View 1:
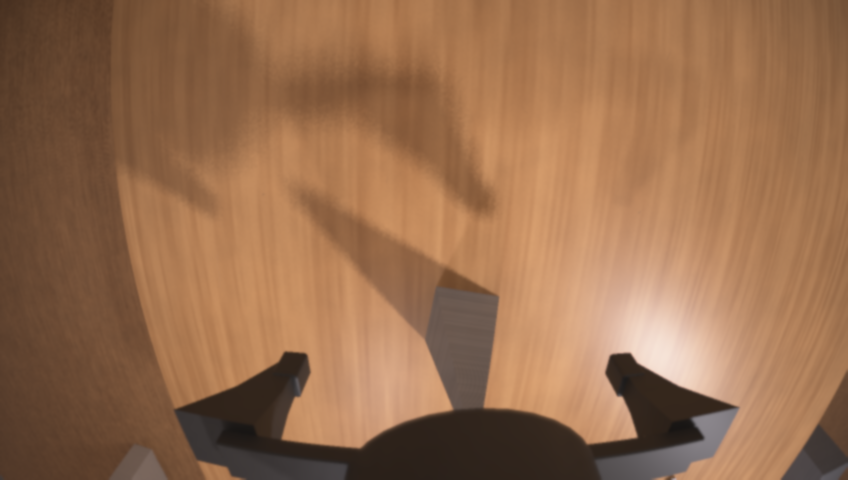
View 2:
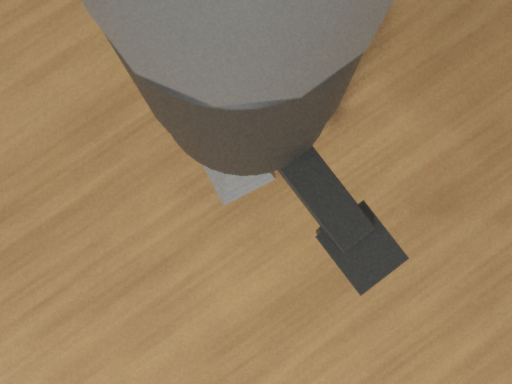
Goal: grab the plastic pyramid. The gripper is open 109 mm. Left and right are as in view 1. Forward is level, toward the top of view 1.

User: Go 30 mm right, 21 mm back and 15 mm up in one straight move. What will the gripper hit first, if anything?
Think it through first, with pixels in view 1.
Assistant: Path of the gripper's tip: [461, 369] to [545, 436]
Height above the table: 53 mm to 68 mm
Nothing is in the way.
Answer: Nothing
